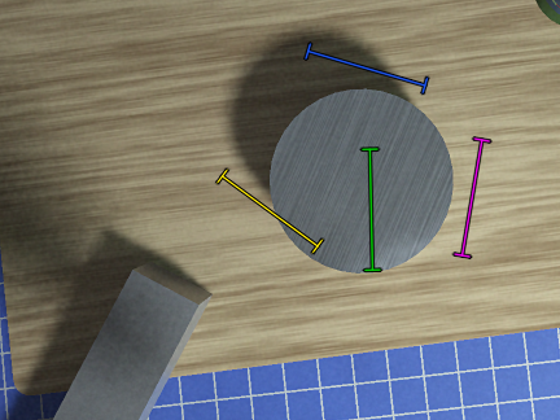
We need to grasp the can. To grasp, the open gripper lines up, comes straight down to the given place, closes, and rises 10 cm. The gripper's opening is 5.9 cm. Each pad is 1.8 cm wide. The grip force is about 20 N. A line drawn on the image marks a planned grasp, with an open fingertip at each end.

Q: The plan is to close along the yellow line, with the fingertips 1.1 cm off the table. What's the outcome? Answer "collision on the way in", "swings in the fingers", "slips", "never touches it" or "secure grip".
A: collision on the way in
